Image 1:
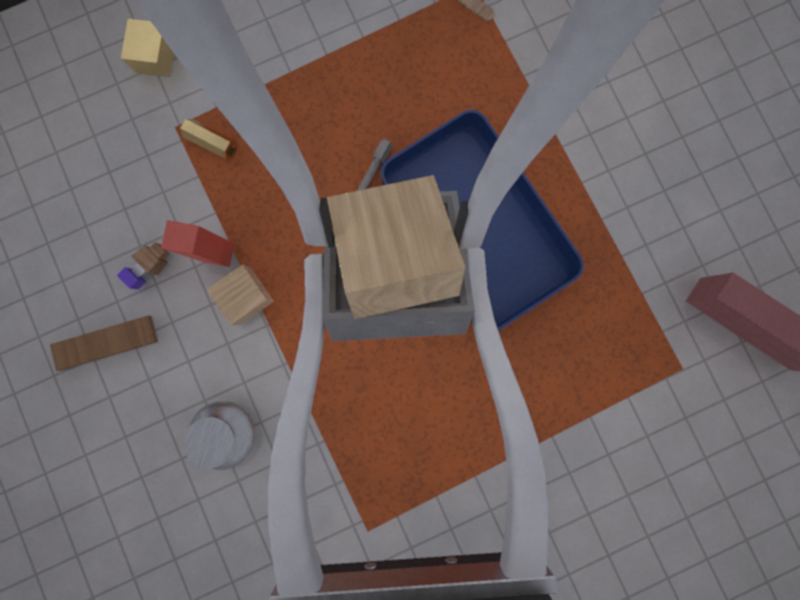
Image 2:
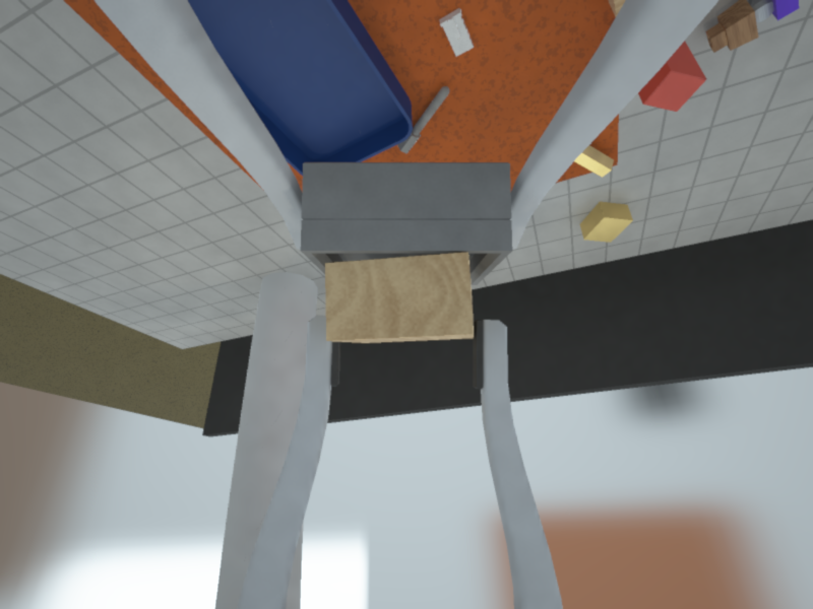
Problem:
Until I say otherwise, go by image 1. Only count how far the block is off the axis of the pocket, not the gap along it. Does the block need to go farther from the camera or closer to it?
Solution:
Farther from the camera, by 6.0 mm.
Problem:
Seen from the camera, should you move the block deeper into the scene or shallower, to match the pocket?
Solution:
Deeper
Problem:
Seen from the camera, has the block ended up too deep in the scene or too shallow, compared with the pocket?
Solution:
Too shallow
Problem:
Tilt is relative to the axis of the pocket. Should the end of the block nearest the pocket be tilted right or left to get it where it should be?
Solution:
left
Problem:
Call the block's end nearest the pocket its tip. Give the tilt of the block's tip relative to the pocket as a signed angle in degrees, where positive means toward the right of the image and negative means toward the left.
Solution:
+2°
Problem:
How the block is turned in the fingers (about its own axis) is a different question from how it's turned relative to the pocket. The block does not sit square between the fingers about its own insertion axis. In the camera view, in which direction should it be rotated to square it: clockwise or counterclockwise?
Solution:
Clockwise
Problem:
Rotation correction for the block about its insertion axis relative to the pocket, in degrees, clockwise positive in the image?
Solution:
+10
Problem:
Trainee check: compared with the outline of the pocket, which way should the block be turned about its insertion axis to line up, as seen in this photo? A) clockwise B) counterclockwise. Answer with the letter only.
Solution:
A
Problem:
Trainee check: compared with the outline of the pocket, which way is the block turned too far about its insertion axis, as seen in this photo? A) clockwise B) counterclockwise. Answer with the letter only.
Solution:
B
